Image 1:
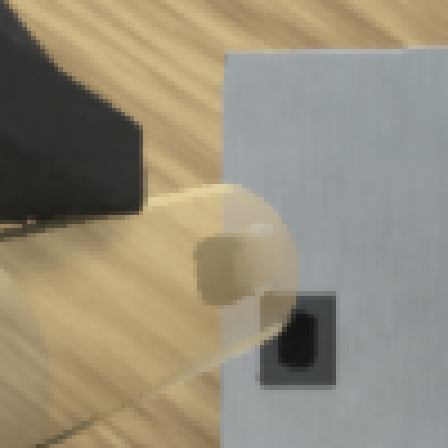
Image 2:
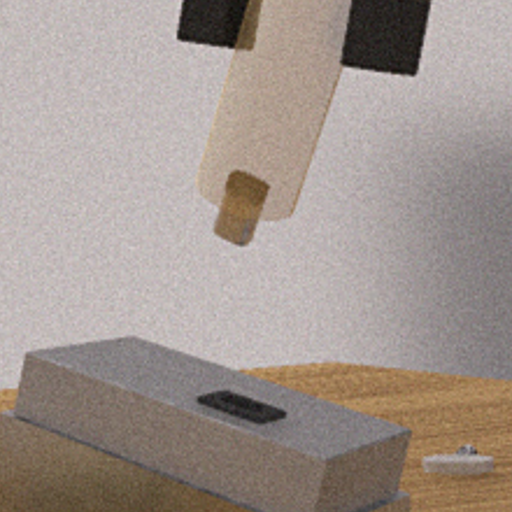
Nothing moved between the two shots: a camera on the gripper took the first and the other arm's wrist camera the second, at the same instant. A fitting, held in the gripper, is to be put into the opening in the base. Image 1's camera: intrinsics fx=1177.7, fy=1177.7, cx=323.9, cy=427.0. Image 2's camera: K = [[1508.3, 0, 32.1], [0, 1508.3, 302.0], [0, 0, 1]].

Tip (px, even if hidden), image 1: (263, 255)
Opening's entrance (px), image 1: (296, 340)
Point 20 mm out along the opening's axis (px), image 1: (268, 340)
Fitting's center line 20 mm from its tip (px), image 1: (176, 285)
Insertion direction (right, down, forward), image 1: [0.16, -0.07, 0.99]
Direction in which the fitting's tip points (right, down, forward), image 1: [0.41, -0.28, 0.87]
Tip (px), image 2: (231, 236)
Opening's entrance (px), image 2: (242, 403)
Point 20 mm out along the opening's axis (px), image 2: (265, 299)
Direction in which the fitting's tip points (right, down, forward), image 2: [-0.20, 0.83, 0.52]
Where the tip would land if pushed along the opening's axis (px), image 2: (198, 386)
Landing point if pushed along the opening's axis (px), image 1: (305, 270)
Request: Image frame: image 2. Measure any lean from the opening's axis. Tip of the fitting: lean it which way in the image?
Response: Right
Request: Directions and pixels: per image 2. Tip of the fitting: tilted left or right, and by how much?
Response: Left by 5°
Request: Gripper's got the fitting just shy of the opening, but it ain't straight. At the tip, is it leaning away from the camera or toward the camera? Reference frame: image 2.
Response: Away
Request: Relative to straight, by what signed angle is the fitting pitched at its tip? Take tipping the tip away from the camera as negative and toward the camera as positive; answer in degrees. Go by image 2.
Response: -20°
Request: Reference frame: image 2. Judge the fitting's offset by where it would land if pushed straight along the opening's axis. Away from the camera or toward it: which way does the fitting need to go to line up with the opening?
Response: toward
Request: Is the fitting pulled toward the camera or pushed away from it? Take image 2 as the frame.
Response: pushed
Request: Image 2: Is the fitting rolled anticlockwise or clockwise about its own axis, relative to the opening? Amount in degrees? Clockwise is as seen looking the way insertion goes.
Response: 4° anticlockwise
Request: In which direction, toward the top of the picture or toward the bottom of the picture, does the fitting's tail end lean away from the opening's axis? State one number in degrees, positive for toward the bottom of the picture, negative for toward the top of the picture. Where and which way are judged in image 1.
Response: 13
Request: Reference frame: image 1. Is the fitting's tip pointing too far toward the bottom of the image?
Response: No
